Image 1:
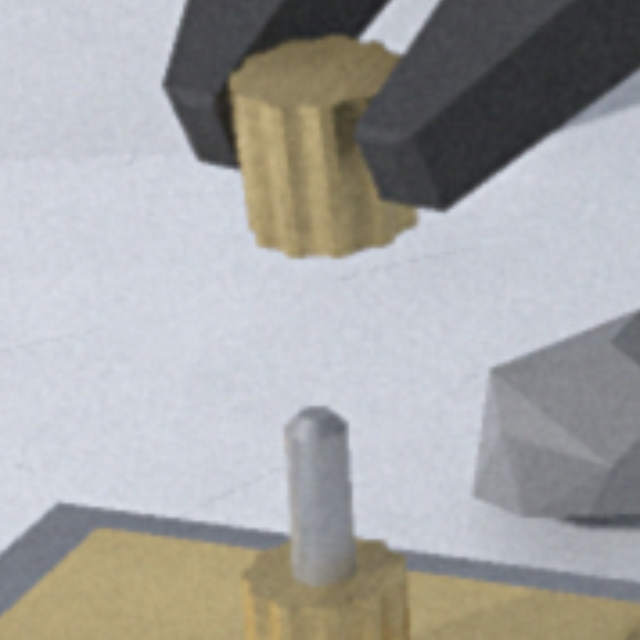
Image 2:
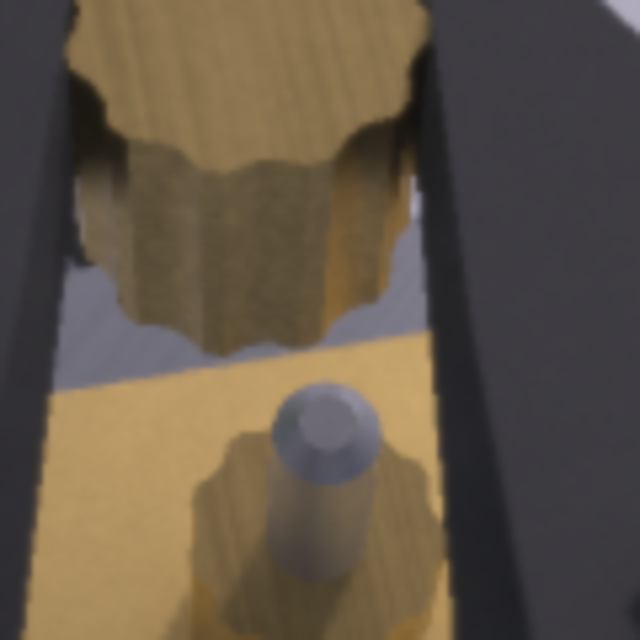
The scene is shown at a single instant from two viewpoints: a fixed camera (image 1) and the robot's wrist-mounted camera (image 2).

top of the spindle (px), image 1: (314, 412)
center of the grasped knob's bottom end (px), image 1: (335, 220)
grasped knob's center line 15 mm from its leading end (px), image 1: (321, 95)
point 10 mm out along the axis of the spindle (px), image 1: (310, 331)
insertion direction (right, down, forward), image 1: [0.01, 0.95, 0.31]
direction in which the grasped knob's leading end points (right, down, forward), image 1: [0.05, 0.92, 0.39]
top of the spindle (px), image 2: (328, 422)
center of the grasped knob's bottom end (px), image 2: (243, 212)
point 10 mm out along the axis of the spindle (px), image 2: (334, 358)
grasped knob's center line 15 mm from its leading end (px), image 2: (246, 54)
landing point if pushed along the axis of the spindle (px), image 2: (239, 393)
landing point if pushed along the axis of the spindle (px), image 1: (347, 429)
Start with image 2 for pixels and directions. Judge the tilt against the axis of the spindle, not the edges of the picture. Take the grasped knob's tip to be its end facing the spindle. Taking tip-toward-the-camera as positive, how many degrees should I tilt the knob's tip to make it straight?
-5 degrees
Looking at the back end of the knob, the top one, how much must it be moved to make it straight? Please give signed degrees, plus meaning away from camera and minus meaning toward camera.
-5°
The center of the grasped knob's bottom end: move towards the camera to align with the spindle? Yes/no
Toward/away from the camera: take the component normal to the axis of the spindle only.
yes
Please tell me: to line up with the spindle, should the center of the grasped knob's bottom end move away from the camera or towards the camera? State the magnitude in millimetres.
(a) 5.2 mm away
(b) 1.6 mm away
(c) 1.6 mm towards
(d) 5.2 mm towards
c
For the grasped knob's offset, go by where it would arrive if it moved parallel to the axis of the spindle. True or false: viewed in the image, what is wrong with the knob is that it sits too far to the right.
False
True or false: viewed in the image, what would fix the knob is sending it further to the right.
True
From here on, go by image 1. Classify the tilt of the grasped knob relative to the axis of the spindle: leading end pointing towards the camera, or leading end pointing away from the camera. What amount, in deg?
away, 4°
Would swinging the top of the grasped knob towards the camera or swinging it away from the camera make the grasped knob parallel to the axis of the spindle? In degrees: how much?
away, 4°
